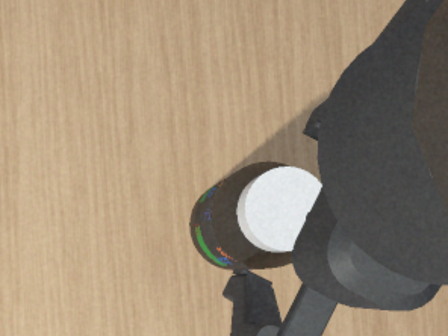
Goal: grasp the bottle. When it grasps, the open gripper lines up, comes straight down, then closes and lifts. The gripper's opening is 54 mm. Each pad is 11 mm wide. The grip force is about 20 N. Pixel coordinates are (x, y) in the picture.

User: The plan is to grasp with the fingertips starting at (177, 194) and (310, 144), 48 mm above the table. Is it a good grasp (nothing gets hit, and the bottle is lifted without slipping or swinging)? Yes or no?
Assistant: No
